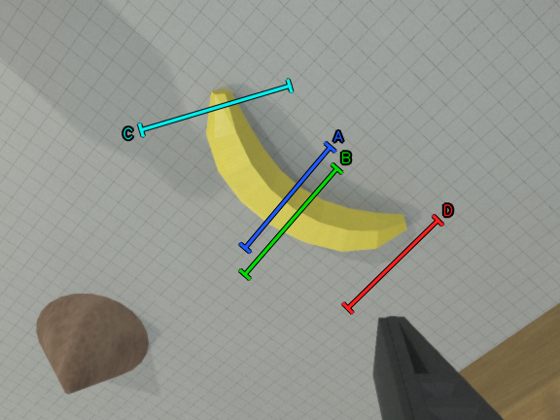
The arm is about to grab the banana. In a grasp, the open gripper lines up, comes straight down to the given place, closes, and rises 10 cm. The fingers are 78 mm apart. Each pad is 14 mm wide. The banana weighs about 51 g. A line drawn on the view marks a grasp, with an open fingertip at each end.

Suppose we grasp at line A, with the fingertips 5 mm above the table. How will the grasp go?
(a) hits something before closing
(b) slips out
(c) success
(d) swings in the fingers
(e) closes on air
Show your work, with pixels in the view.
Open fingertips: (245, 247) and (330, 147)
Way in: clear.
The fingers overlap it by 19 mm from their tips.
Width at the pads: 28 mm
Once gripped, the pads press on it head-on.
Weight: about 51 g
Center of mass: (292, 196), 7 mm horizontally from the middle of where it's gripped
The pads can hold that.
Answer: c
